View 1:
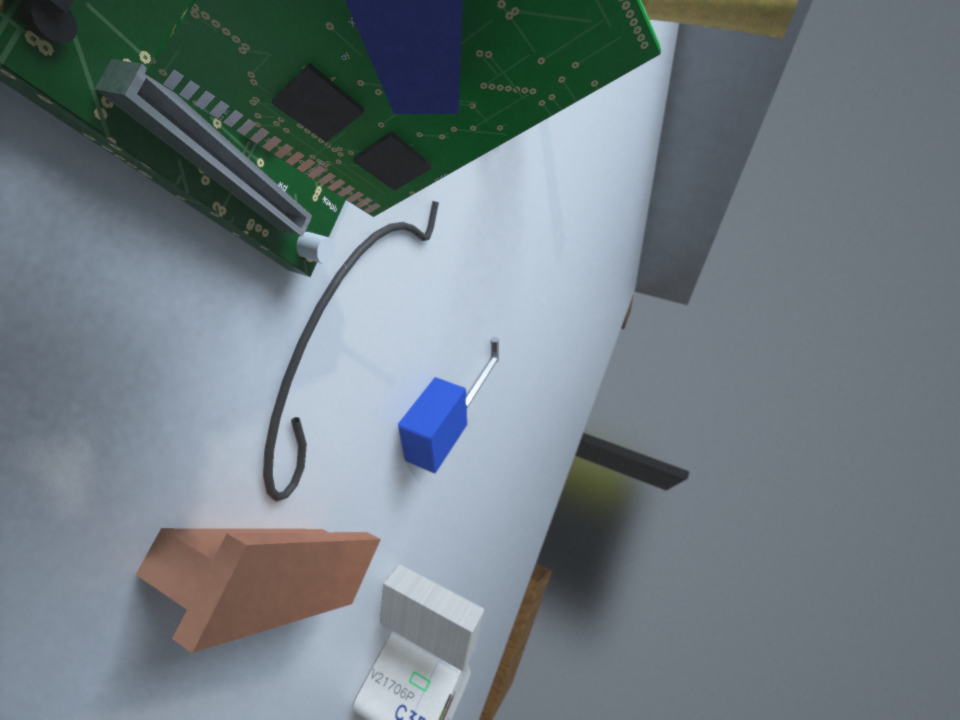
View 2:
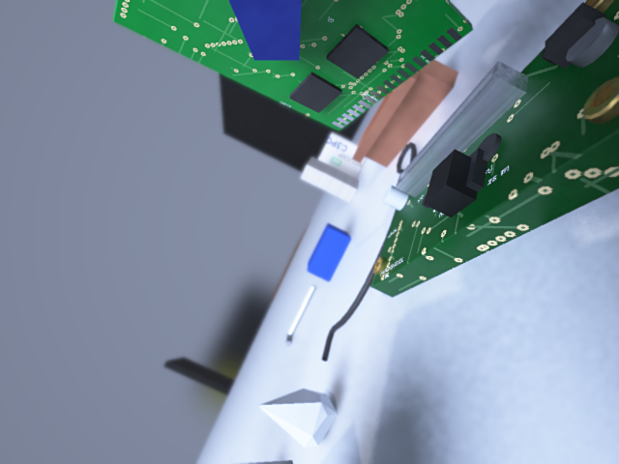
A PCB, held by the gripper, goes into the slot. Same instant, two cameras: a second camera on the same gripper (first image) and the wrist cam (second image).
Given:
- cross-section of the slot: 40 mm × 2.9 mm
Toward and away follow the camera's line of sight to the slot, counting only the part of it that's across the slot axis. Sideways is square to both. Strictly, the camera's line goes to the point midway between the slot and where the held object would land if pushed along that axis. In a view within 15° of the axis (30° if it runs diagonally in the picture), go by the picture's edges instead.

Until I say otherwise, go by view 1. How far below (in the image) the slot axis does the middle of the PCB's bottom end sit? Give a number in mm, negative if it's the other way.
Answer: -3.7

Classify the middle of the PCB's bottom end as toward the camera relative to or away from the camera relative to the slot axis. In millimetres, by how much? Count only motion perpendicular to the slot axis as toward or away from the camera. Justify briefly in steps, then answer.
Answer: View 1: leading end at (280, 155), slot at (239, 169)
View 2: leading end at (393, 87), slot at (436, 137)
Let g be the gap along the axis, d the offset away from view 1's camera, and s the offset downward in view 1
s ≈ -3.7 mm
In view 1 it looks 5.6 mm out along the axis: 0.65 g + 0.76 d + 0.02 s = 5.6
In view 2 it looks 14.4 mm out along the axis: 0.97 g + 0.05 d + 0.23 s = 14.4
Solving: g = 16.0 mm, d = -6.3 mm
=> Toward, 6.3 mm

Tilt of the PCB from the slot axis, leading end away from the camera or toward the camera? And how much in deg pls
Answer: Away, 11°

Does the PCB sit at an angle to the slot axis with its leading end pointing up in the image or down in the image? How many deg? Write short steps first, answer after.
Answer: Leading end at (280, 155)
30 mm back along its center line: (411, 48)
If it were straight, that would be at (440, 190)
The difference has a component of 128.1 px up in the image
At about 8.13 px/mm, that's 128.1 / 8.13 = 15.8 mm
Its back end leans asin(15.8 / 30) = 32° that way, so its leading end points down in the image
=> Down, 32°
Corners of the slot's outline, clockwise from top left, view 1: (146, 77), (306, 217), (301, 229), (136, 94)
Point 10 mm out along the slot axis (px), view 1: (280, 178)
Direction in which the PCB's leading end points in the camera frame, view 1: [-0.79, 0.20, 0.57]
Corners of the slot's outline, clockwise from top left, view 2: (493, 69), (491, 77), (398, 182), (400, 175)
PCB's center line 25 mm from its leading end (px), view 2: (306, 30)
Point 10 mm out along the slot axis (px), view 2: (401, 119)
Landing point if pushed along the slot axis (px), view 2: (453, 118)
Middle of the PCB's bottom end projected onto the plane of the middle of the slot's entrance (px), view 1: (210, 140)
